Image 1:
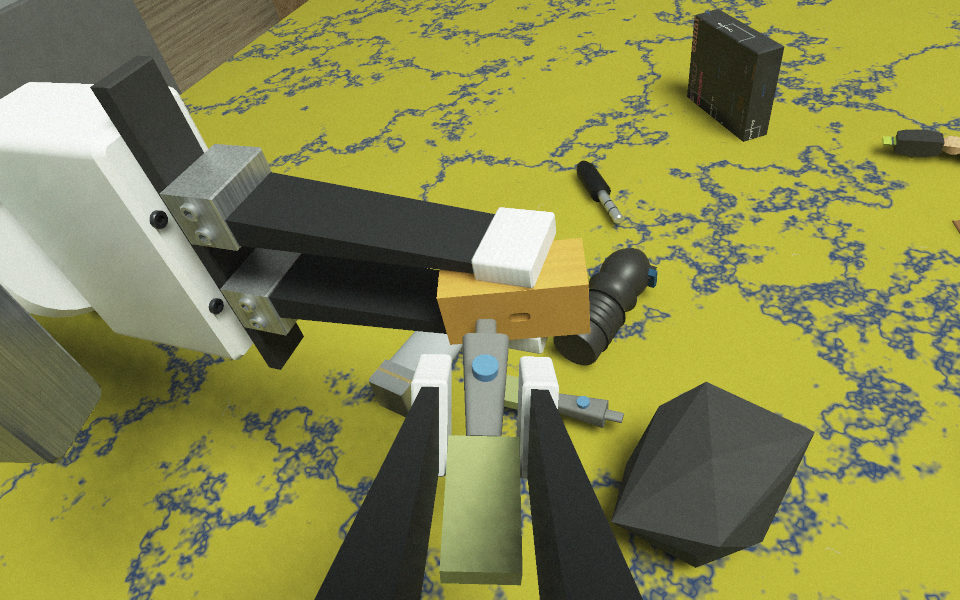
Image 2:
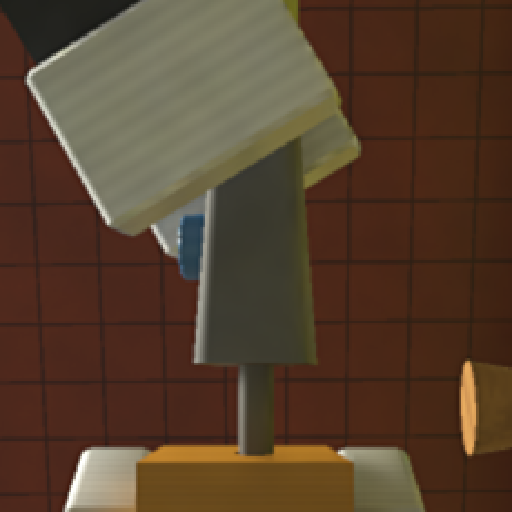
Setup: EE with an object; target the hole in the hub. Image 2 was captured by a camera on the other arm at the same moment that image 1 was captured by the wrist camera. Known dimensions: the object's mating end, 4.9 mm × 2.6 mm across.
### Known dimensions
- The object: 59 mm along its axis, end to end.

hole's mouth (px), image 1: [519, 317]
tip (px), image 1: [486, 322]
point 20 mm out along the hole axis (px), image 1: [521, 386]
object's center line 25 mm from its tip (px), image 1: [484, 411]
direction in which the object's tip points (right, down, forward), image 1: [0.02, -0.72, 0.70]
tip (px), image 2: [257, 454]
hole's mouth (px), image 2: [249, 452]
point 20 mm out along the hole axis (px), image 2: [249, 230]
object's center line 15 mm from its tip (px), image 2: [257, 275]
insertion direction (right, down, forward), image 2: [0.00, 1.00, -0.08]
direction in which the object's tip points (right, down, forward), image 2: [0.00, 1.00, -0.08]
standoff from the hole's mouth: 0.2 mm
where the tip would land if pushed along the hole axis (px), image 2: [257, 456]
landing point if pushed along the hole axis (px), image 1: [486, 321]
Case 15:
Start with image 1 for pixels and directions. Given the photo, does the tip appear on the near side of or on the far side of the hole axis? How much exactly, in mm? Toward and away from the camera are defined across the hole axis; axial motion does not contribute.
far side, 1.6 mm
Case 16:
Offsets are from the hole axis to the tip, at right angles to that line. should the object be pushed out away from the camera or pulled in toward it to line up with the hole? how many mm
pulled in toward the camera, 1.6 mm
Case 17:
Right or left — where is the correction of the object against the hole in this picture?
Right
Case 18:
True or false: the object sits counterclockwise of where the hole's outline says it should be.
False.
